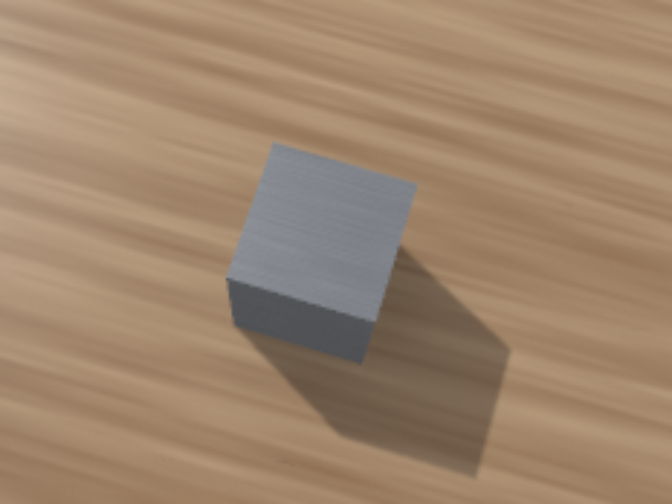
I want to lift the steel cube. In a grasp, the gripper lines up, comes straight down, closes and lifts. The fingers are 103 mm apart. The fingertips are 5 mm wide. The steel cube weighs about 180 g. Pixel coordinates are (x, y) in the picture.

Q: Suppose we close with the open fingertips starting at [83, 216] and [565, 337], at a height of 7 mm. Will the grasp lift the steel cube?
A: Yes.
